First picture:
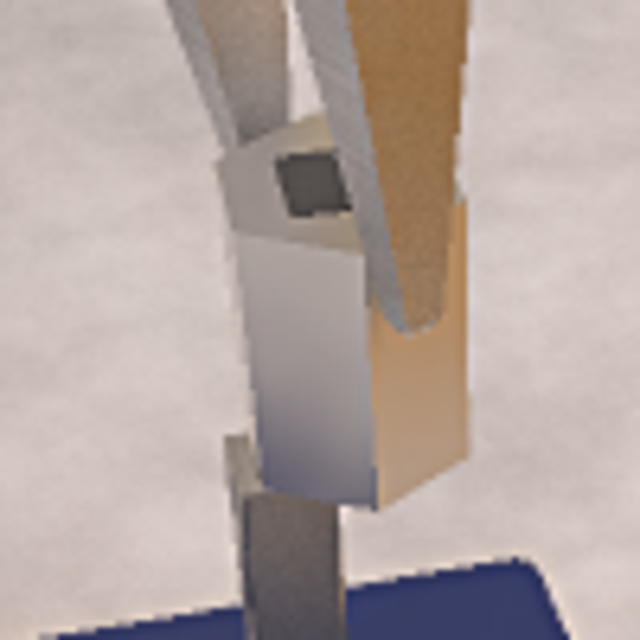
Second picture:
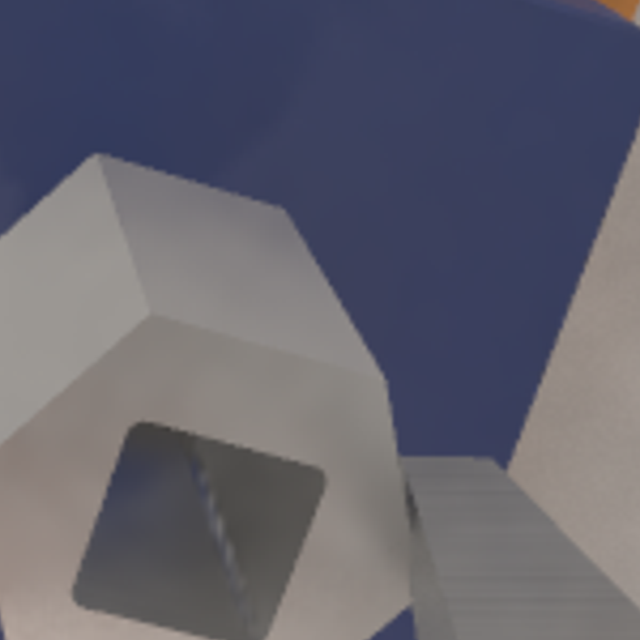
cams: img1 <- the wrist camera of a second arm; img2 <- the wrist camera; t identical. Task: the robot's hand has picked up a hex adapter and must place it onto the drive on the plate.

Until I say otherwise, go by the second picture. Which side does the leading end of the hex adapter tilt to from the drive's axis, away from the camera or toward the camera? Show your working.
If it were straight, the hex adapter would be seen about 19° from end-on
It's seen about 21° from end-on
Its tail end leans 21 - 19 = 2° away from the camera, so its leading end points toward the camera
Final answer: toward
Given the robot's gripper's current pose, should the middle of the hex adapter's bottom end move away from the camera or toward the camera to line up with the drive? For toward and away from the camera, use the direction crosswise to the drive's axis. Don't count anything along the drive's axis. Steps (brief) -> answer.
The second picture: leading end at (135, 337), drive at (109, 454)
The first picture: leading end at (355, 437), drive at (279, 458)
Let g be the gap along the axis, d the offset away from the second picture's camera, and s the offset to the right in the second picture
s ≈ 4.0 mm
In the second picture it looks -8.5 mm out along the axis: 0.37 g + 0.93 d - 0.03 s = -8.5
In the first picture it looks 1.8 mm out along the axis: 0.8 g - 0.35 d - 0.48 s = 1.8
Solving: g = 0.6 mm, d = -9.3 mm
Final answer: away
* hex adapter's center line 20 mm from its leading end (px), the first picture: (346, 303)
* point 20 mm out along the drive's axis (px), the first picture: (267, 321)
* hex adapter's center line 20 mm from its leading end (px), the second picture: (166, 436)
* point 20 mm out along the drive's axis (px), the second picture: (129, 557)
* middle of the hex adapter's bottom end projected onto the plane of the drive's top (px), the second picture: (135, 335)
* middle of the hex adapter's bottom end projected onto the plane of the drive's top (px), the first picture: (356, 441)
